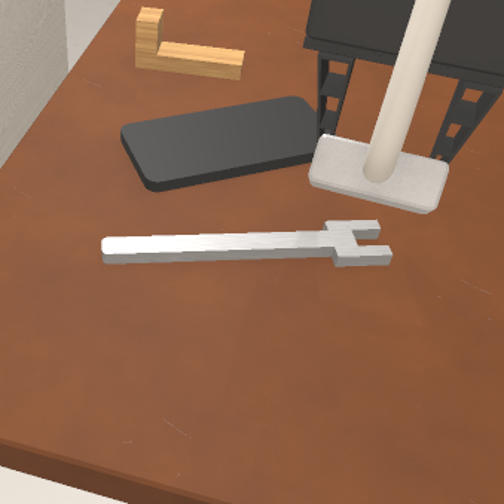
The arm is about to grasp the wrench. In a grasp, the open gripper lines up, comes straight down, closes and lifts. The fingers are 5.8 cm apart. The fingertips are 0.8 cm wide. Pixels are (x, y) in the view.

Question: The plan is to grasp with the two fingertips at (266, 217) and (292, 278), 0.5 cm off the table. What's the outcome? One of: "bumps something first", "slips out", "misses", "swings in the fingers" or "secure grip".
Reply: secure grip
